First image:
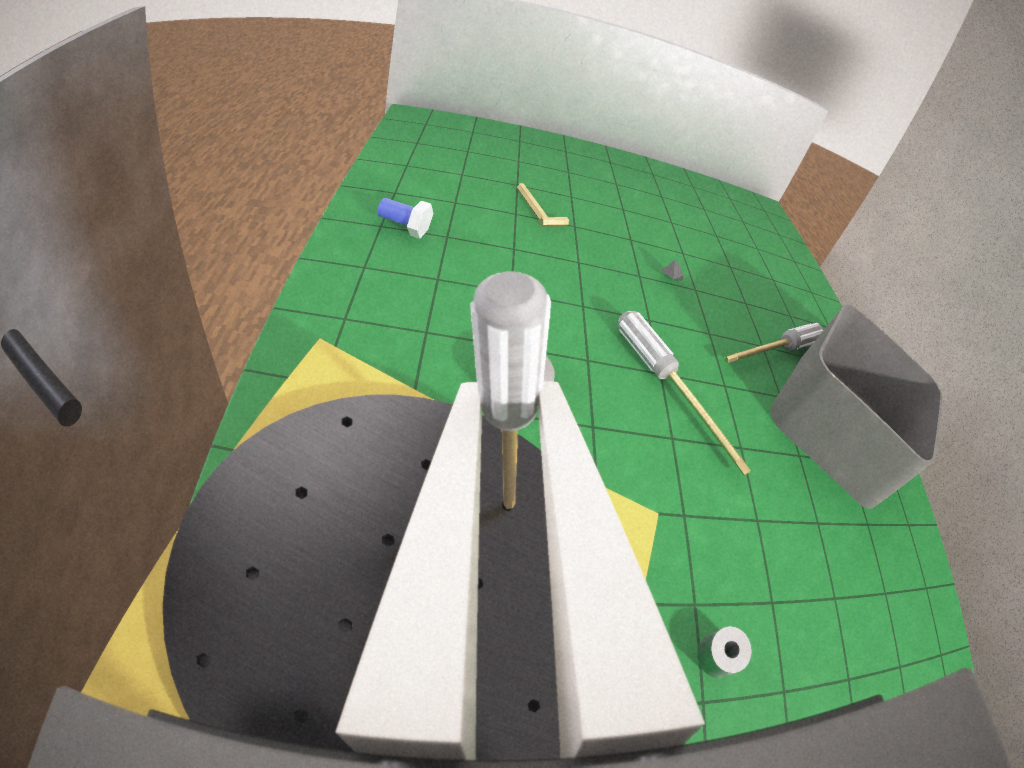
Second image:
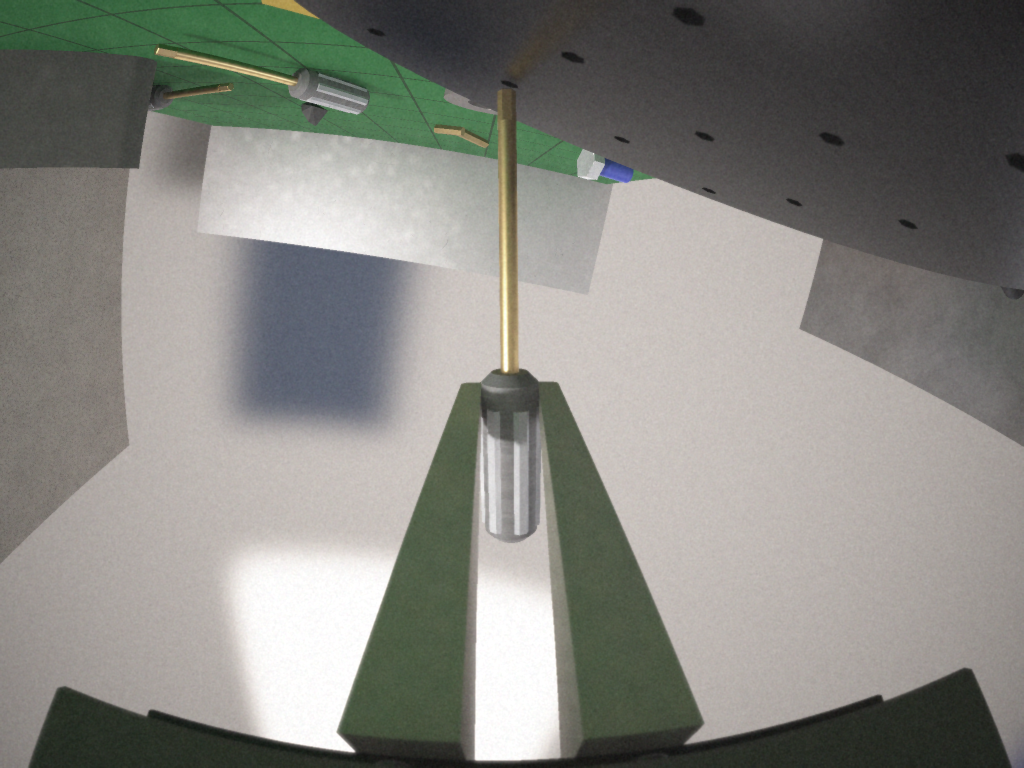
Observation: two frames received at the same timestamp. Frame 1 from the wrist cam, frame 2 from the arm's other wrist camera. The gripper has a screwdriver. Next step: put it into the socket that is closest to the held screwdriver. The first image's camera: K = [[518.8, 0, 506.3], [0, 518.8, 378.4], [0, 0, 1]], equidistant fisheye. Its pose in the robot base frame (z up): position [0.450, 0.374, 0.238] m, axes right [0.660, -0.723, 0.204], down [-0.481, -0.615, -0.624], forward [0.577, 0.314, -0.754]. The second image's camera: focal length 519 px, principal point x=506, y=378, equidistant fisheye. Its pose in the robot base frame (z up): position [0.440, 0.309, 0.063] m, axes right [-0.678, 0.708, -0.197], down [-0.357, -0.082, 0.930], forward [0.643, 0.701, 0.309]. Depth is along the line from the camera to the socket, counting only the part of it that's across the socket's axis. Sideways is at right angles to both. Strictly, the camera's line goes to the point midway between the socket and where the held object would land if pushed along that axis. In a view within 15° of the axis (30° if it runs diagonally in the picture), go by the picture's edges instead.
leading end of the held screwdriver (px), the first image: x=509, y=504
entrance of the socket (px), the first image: x=507, y=505
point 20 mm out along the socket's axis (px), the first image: x=523, y=488
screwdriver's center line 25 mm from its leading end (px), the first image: x=509, y=483
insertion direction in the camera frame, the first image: [-0.35, 0.56, 0.75]
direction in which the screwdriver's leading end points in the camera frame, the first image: [0.00, 0.56, 0.83]
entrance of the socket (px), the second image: x=509, y=84
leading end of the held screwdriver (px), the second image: x=506, y=90
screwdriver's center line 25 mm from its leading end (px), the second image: x=507, y=170
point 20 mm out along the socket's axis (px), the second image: x=486, y=144
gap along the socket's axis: 2 mm
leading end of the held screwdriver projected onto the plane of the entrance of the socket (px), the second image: x=509, y=84
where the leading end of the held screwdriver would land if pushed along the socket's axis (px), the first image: x=507, y=505

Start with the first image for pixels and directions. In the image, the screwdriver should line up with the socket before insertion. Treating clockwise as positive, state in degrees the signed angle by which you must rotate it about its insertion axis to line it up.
+21°

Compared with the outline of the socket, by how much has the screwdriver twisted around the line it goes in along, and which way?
Anticlockwise, 21°.

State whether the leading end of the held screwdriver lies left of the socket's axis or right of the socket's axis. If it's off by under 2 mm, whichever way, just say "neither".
neither

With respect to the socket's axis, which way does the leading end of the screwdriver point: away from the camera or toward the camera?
away

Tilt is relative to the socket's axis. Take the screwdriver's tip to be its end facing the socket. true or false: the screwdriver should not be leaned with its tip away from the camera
true

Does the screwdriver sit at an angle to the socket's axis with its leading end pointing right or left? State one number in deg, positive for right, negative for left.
14

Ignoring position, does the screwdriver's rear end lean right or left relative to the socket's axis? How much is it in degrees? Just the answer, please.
14 degrees left

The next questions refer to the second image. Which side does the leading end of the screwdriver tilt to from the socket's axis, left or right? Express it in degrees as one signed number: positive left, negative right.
20

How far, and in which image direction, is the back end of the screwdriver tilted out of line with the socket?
20° to the right

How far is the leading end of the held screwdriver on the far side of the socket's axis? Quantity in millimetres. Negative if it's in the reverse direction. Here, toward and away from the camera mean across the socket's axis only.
0

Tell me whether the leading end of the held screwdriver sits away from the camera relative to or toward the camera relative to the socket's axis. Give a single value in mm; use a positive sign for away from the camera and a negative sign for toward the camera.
0
